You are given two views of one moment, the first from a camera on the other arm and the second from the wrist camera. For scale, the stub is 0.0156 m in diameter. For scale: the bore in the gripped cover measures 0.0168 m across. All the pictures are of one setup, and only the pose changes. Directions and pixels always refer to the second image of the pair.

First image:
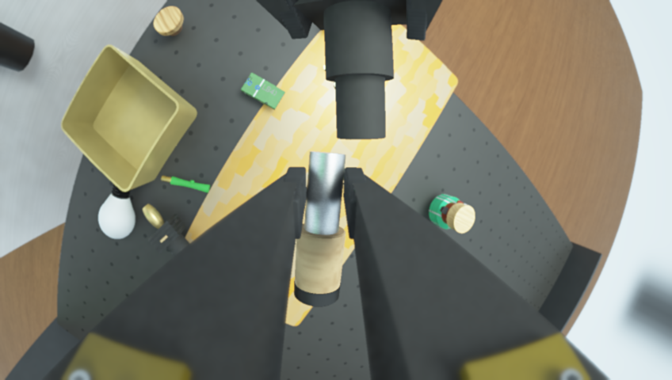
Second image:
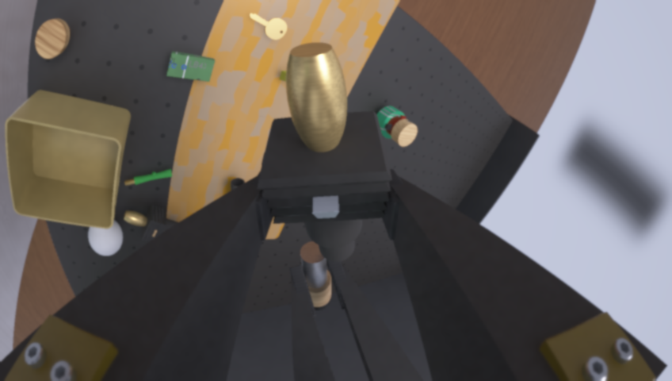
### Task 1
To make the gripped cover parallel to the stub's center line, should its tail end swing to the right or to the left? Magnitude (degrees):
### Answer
right, 5°

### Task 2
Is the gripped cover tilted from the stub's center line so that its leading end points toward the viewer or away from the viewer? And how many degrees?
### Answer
away, 7°

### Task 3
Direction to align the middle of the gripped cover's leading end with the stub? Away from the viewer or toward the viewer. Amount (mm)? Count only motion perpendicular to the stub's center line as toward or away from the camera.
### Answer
away, 0.8 mm
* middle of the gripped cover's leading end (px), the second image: (336, 245)
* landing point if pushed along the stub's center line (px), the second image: (336, 252)

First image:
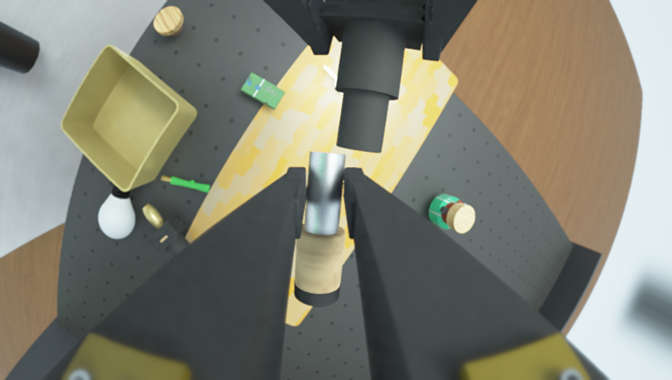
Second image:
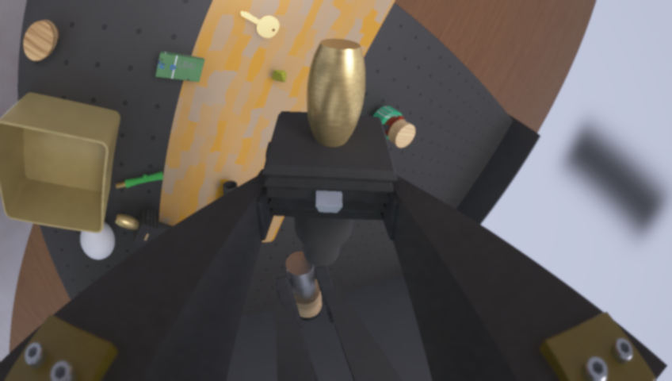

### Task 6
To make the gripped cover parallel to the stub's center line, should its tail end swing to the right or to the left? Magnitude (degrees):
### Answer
left, 3°

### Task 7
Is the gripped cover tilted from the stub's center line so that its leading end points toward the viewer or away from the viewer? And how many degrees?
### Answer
away, 4°

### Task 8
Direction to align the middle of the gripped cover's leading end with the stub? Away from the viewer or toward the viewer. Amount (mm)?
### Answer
toward, 5.3 mm
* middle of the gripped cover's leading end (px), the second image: (321, 250)
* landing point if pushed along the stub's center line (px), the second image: (321, 253)

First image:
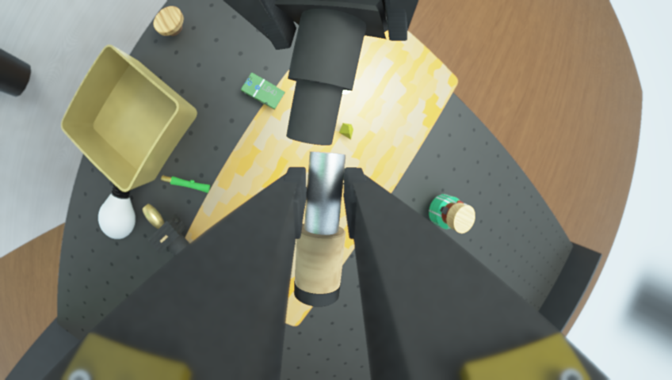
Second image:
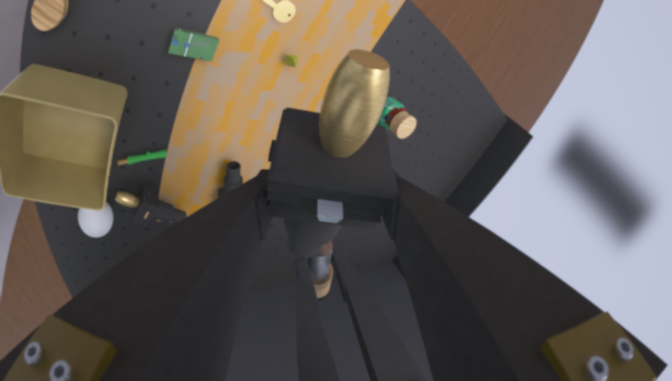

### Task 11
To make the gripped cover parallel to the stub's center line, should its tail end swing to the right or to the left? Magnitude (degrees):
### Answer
left, 8°

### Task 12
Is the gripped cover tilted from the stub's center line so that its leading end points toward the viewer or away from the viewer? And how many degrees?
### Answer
away, 7°

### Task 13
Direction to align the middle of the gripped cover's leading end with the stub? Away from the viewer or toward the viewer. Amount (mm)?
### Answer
away, 0.7 mm
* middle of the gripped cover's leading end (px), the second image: (304, 241)
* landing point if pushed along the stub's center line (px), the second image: (304, 245)

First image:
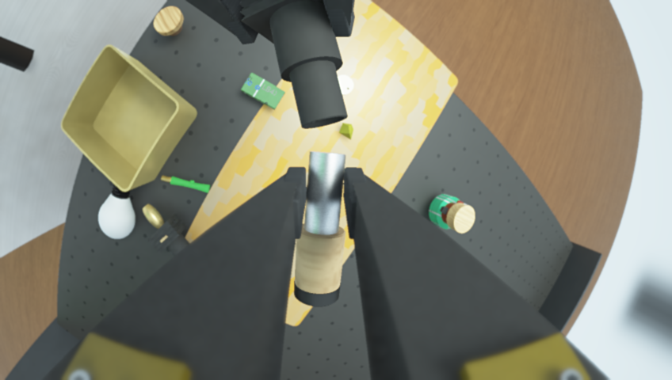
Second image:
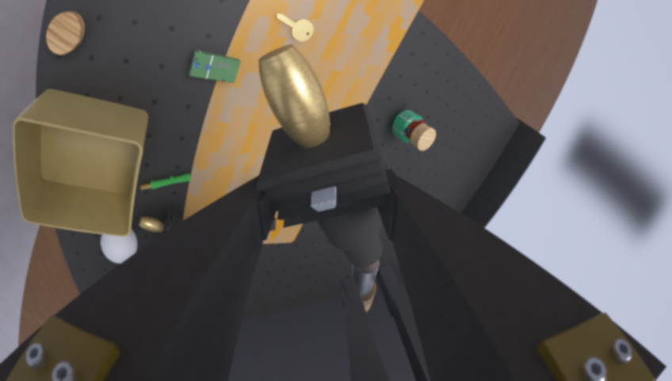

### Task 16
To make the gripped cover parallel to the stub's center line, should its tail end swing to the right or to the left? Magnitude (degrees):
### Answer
right, 18°

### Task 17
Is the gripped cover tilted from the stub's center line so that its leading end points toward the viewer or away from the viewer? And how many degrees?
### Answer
away, 6°

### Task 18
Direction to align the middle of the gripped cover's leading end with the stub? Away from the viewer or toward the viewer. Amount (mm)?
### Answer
away, 0.9 mm
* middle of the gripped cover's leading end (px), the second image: (364, 251)
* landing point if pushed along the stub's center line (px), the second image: (362, 262)

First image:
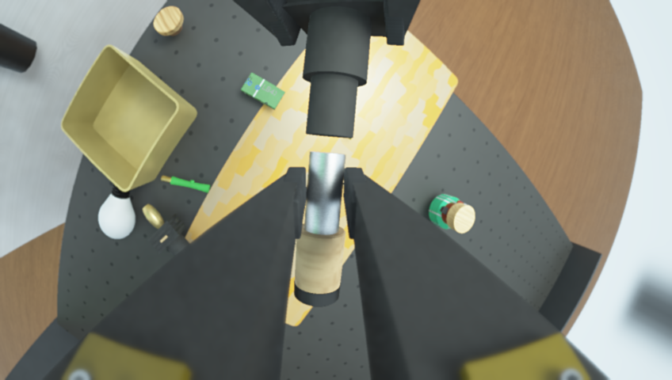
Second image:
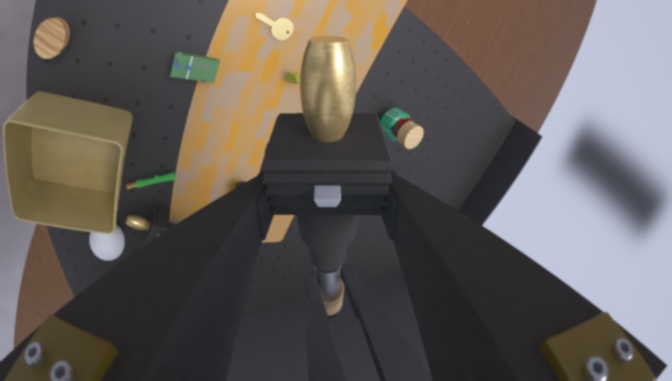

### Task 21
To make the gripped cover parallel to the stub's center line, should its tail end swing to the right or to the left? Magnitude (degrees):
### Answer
0°

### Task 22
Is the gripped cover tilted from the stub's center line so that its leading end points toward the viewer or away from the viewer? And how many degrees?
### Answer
0°

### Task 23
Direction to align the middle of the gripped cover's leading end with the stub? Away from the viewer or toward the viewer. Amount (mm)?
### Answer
0.0 mm
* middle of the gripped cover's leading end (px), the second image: (327, 255)
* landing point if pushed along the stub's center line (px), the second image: (327, 261)

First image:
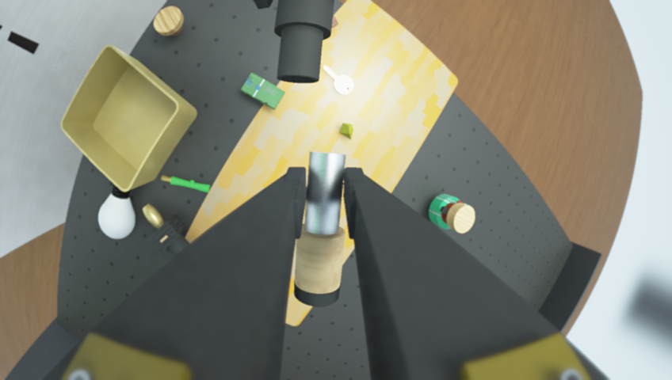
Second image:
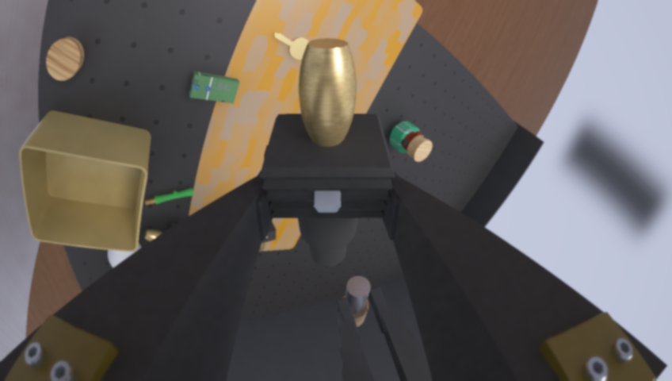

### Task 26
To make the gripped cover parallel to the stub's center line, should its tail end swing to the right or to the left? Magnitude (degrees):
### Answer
0°

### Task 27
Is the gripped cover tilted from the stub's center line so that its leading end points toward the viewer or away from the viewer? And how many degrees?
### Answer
away, 3°

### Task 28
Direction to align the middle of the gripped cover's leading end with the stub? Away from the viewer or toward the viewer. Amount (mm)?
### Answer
toward, 4.3 mm
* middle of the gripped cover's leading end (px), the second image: (327, 250)
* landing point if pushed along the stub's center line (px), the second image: (328, 277)
